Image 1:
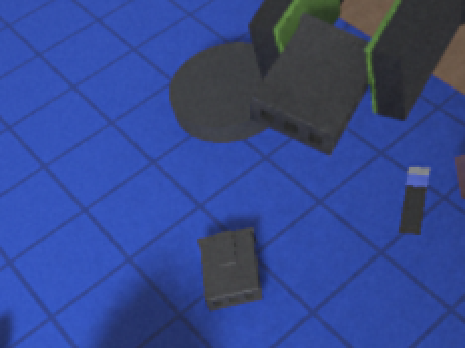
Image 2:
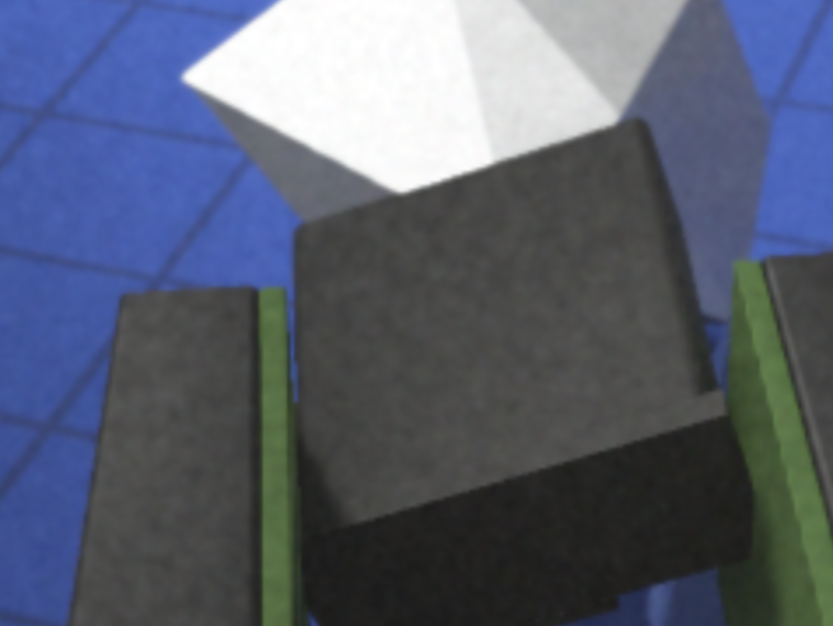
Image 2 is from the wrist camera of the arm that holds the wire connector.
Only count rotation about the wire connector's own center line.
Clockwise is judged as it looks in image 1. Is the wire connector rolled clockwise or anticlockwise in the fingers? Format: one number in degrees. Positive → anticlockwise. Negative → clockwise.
-16.9
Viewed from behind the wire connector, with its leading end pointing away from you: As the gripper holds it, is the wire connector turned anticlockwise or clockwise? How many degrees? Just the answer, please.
Anticlockwise, 16.9 deg
